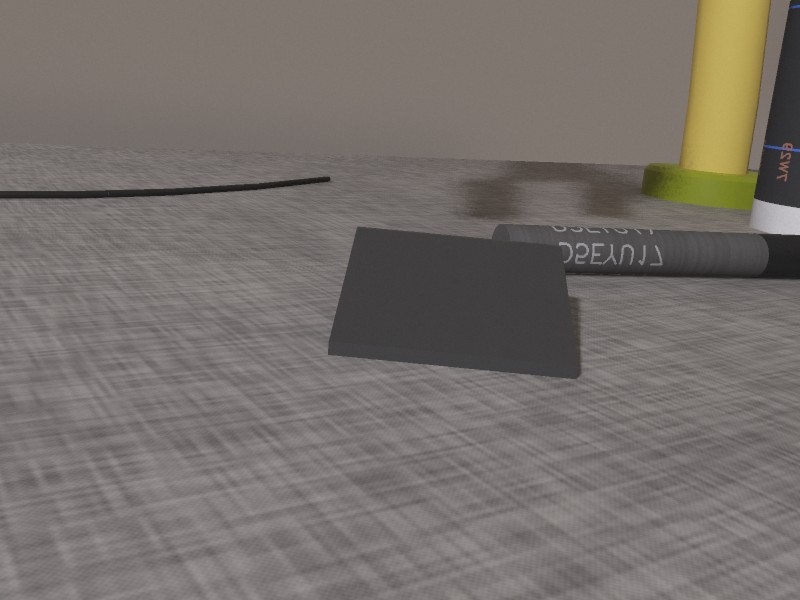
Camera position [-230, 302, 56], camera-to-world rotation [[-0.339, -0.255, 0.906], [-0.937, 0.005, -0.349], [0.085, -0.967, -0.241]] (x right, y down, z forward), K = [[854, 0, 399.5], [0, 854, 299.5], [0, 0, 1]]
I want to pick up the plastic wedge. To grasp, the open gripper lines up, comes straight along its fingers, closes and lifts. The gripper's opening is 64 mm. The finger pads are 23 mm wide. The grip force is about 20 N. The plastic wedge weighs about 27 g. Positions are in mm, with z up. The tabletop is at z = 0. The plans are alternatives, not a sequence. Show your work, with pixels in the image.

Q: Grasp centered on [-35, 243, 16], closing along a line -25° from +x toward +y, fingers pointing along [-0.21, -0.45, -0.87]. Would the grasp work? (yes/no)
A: Open fingertips: [320, 282] and [360, 233]
Their height above the table: 16 mm
Way in: clear.
The fingers overlap it by 3 mm from their tips.
They meet a corner or a slope.
That's too steep for friction to hold.
Answer: no

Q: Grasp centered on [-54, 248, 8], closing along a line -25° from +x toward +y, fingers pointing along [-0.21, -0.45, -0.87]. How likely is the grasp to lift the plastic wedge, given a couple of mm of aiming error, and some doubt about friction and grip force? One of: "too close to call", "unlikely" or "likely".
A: Open fingertips: [317, 349] and [361, 277]
Their height above the table: 8 mm
Way in: a finger hits the plastic wedge at [357, 226].
Answer: unlikely
